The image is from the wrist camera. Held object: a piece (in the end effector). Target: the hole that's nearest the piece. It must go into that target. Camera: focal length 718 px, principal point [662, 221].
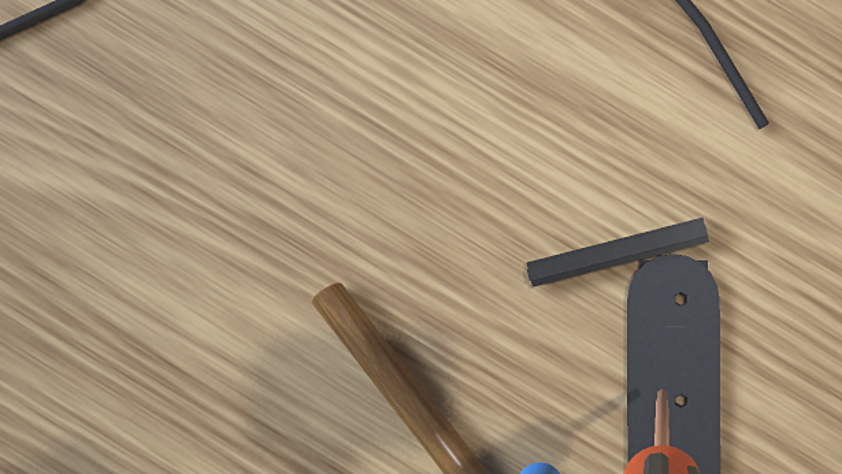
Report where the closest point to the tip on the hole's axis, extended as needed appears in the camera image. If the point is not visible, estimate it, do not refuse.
[684, 421]
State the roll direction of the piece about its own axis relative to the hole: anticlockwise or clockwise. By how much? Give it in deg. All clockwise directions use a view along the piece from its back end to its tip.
Hard to tell from this view: somewhere between 10 degrees clockwise and 21 degrees anticlockwise. I'd look again from closer, or from another side.
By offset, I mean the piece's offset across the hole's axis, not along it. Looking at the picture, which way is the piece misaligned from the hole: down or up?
Up
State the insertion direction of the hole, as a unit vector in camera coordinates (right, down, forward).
[0.00, 0.02, 1.00]
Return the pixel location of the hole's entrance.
[681, 401]
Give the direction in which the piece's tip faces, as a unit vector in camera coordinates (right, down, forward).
[0.00, 0.02, 1.00]
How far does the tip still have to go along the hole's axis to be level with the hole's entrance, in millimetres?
Can't tell exactly from nearly end-on: about 10 to 35 mm. A look from the side would settle it.
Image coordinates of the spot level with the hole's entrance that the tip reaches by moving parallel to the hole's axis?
[662, 377]
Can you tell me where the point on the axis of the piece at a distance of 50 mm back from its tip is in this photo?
[662, 445]
